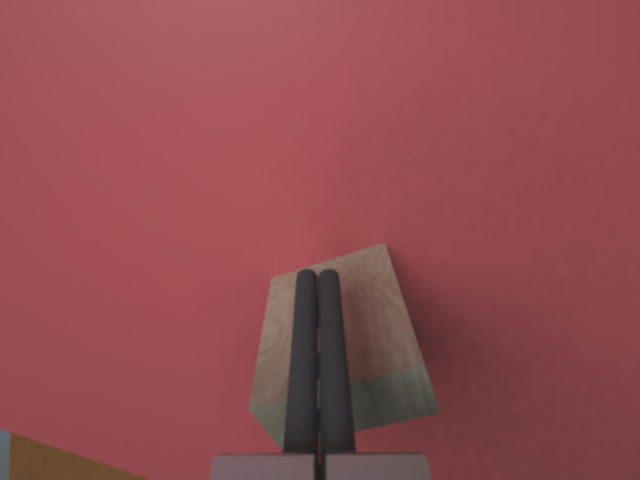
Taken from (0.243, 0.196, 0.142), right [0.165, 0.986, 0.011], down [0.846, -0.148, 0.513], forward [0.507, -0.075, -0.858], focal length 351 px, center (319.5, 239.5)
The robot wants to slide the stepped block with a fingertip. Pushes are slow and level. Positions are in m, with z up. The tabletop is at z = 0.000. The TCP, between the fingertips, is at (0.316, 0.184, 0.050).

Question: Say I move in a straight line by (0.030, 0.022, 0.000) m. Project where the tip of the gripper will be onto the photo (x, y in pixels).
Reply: (389, 342)

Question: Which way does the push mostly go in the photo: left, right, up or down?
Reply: right

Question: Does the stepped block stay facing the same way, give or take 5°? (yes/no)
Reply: no

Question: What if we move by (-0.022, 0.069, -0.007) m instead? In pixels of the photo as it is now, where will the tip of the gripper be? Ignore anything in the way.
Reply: (529, 187)

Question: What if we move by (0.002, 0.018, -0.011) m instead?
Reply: (367, 266)

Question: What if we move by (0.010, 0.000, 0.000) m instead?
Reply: (322, 309)

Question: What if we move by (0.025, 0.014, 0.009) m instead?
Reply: (369, 356)
